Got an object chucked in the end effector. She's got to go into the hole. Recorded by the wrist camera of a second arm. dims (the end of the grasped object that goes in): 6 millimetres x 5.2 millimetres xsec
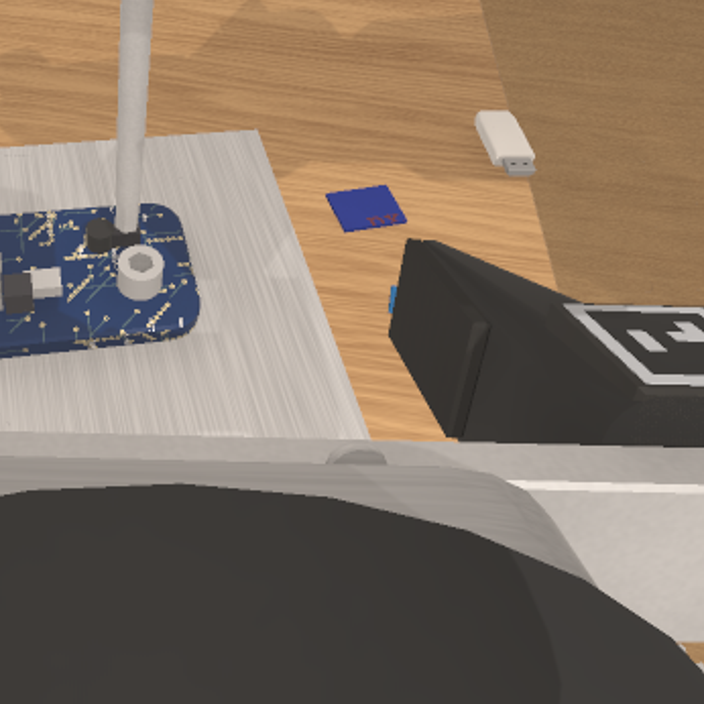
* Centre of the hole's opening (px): (140, 262)
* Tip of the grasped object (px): (126, 225)
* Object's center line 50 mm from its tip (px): (134, 56)
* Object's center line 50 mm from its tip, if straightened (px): (134, 56)
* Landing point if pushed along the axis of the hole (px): (125, 243)
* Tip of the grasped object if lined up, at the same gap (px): (142, 245)

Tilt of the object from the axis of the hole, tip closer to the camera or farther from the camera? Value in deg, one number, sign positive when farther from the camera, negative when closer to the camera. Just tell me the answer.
0.0

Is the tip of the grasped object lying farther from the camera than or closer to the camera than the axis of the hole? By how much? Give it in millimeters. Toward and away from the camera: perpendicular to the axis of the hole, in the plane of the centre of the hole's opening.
Farther, 6.1 mm

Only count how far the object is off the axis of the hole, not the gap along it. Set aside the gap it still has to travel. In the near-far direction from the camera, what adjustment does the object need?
Move it nearer the camera.
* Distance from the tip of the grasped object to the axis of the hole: 7.3 mm
